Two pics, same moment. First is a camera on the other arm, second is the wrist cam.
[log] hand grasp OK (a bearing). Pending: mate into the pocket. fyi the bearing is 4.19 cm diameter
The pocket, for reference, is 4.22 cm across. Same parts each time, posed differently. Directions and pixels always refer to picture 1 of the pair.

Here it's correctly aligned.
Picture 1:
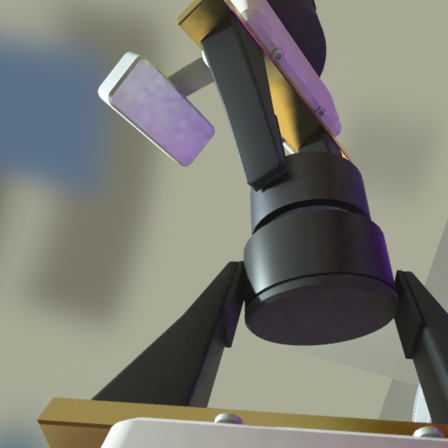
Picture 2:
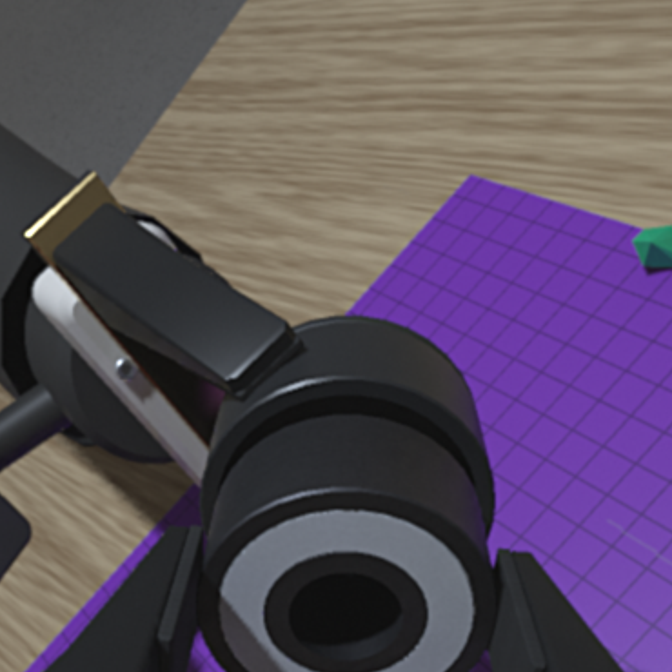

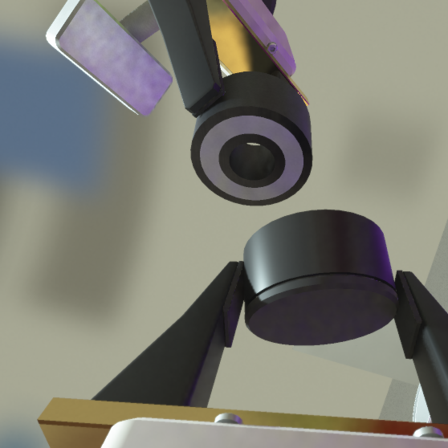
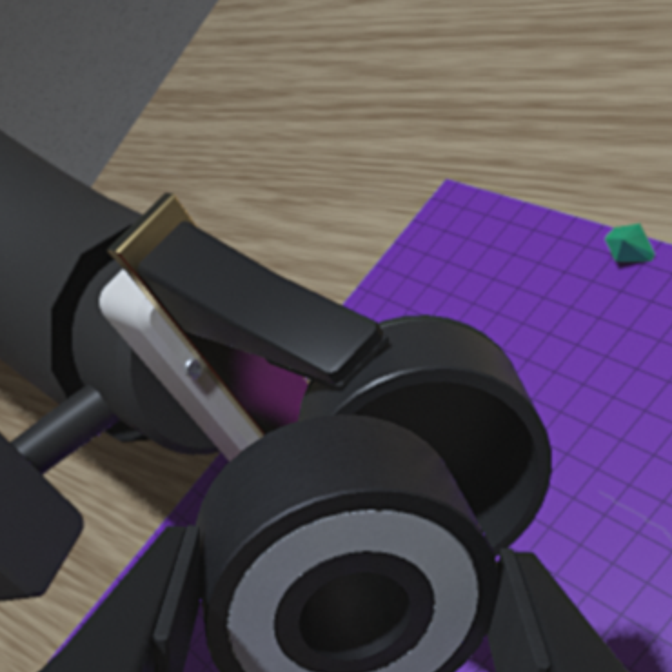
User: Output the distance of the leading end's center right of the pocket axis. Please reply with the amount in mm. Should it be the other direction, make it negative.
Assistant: -19

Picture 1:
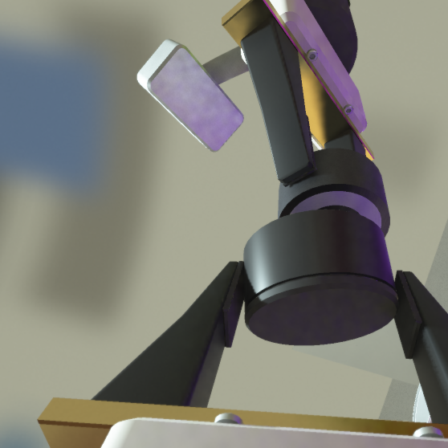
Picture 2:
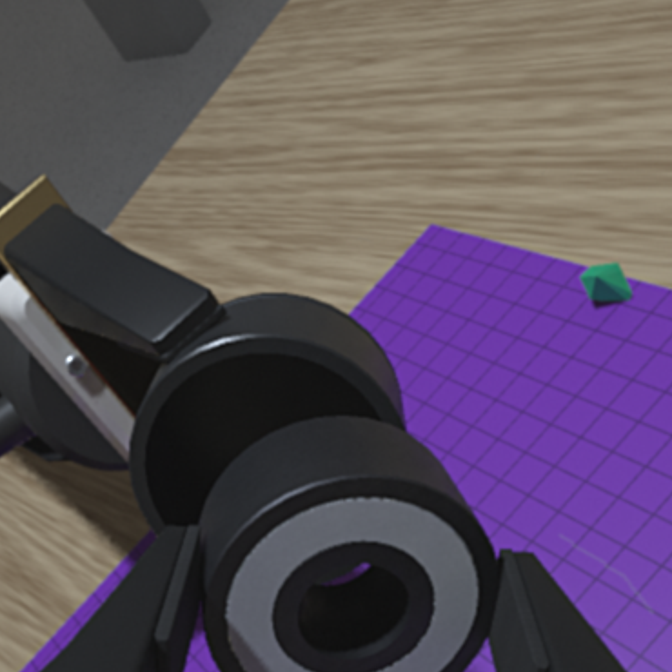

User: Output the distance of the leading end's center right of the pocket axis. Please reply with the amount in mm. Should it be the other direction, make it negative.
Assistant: 8

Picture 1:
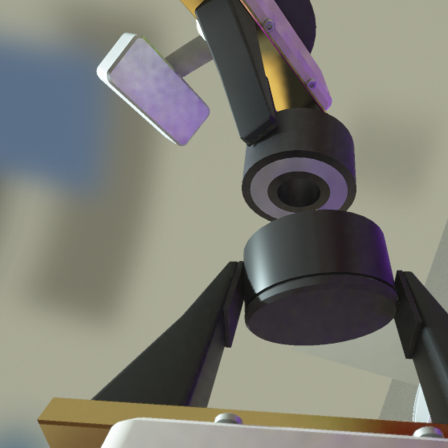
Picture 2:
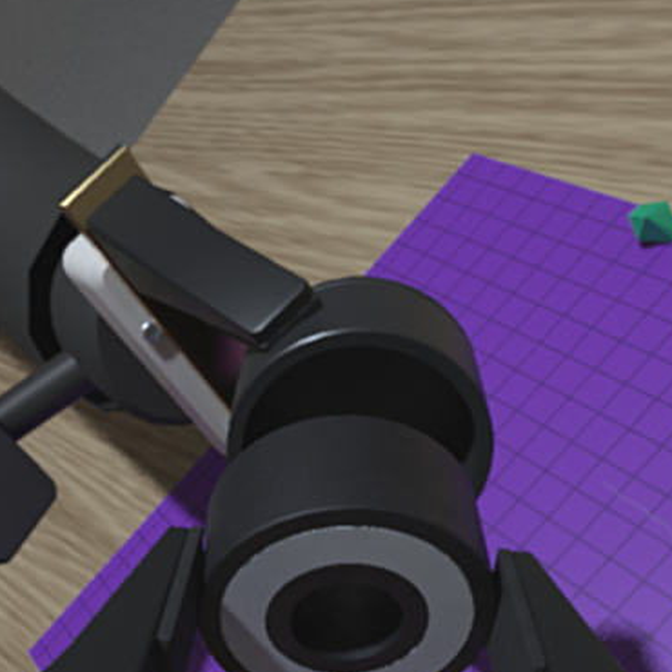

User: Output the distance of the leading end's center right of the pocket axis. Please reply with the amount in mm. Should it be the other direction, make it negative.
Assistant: -3

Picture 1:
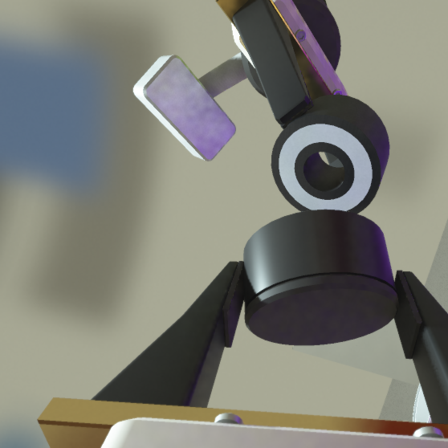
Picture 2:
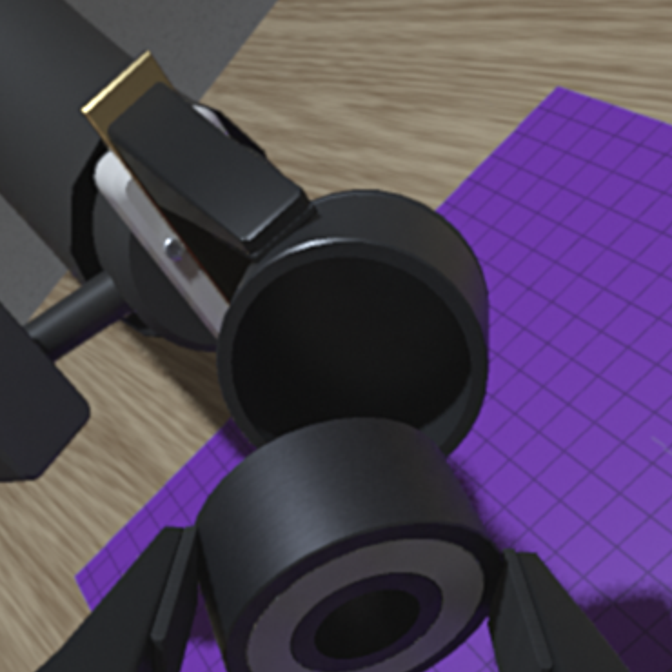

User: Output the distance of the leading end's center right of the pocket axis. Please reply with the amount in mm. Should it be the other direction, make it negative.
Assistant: 7
